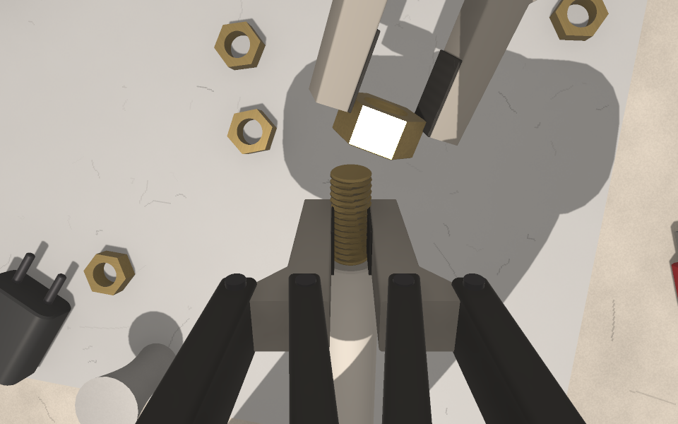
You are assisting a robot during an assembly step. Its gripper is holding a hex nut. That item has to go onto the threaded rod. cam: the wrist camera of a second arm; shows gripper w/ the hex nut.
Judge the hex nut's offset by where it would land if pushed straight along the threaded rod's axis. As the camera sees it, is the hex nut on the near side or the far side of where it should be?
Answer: the near side

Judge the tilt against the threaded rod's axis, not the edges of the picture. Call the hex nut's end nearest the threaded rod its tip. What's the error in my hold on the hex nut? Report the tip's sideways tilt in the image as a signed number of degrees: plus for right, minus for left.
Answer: -19°

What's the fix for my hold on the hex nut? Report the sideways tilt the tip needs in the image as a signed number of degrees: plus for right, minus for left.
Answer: 19°

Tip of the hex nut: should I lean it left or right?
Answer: Right.

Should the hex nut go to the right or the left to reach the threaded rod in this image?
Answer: The left

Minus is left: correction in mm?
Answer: -5.5 mm

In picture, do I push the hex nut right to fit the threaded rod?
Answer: No

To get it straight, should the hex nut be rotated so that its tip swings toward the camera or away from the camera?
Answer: Away from the camera
